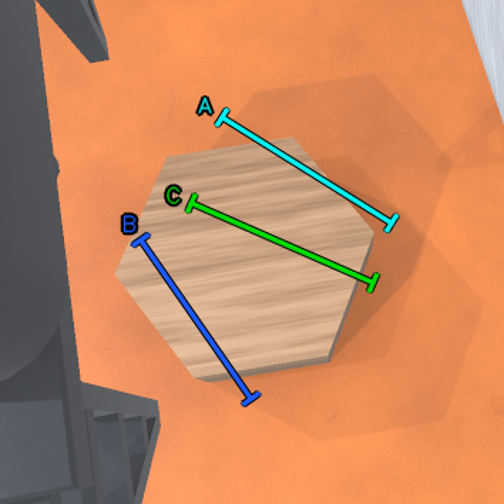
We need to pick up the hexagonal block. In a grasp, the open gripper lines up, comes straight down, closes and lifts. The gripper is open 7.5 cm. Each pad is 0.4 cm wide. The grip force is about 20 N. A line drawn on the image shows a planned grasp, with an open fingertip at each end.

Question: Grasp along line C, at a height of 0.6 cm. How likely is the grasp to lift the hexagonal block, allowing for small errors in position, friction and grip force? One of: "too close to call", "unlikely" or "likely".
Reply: unlikely
